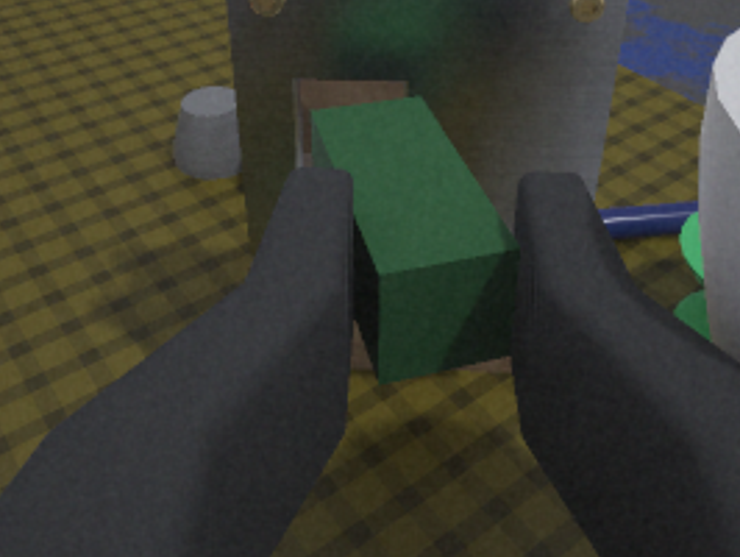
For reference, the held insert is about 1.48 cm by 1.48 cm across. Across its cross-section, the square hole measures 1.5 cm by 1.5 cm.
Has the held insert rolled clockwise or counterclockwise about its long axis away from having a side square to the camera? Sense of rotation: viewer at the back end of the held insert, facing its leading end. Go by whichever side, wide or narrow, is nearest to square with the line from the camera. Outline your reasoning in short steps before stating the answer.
Across its leading end, its midline runs from (312, 159) to (419, 143)
Square to the camera, that would run from (316, 175) to (415, 126)
So it's rolled about 22° clockwise
=> clockwise
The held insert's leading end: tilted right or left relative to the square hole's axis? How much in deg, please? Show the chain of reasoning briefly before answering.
Leading end at (366, 151)
30 mm back along its center line: (439, 298)
If it were straight, that would be at (354, 313)
The difference has a component of 82.6 px right
At about 9.54 px/mm, that's 82.6 / 9.54 = 8.7 mm
Its back end leans asin(8.7 / 30) = 17° that way, so its leading end points left
=> left, 17 degrees
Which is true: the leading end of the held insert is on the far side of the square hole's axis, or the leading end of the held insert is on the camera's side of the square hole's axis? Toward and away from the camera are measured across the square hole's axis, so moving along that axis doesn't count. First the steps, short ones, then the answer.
Leading end at (366, 151), square hole at (350, 128)
Gap along the axis ≈ 8.4 mm
Pushed straight in, it lands at (368, 118)
Its miss has a component of 11.5 px towards the camera
Scale that way ≈ 5.91 px/mm
Offset = 11.5 / 5.91 = 1.9 mm
=> camera's side
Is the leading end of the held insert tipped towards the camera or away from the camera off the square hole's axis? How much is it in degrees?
away, 3 degrees
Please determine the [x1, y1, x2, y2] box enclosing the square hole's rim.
[296, 81, 404, 171]
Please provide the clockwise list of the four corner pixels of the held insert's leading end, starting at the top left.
(310, 110), (420, 96), (417, 188), (314, 205)
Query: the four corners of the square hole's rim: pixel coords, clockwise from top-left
(296, 81), (404, 83), (402, 171), (300, 170)
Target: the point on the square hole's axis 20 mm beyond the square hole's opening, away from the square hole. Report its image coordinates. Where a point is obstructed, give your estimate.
(341, 215)
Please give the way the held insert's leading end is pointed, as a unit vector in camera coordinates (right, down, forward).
[-0.29, -0.47, 0.83]
